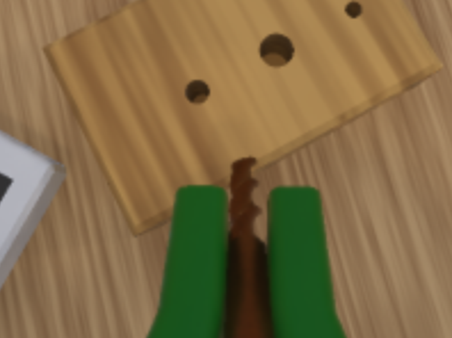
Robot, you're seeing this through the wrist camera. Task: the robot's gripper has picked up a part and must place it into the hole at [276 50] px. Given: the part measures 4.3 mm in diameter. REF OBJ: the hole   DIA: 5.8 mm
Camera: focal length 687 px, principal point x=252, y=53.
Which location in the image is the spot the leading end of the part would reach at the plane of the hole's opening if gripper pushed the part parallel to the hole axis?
x=244, y=163

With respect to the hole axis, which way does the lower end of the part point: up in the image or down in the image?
Up

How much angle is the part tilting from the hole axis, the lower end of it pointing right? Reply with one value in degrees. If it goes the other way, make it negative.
-0.5

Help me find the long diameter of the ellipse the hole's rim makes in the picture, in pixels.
35 px

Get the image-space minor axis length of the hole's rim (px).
34 px

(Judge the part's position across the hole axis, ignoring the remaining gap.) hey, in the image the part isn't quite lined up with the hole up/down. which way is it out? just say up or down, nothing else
down

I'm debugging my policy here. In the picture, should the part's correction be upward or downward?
Upward

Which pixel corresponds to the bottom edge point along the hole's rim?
x=276, y=67

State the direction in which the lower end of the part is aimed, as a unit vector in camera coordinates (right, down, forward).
[-0.02, -0.13, 0.99]

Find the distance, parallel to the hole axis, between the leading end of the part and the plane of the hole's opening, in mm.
Hard to tell when looking along the axis: about 0 to 4 mm. A look from the side would settle it.

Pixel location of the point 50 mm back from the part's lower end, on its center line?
x=248, y=331

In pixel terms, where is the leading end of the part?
x=244, y=163
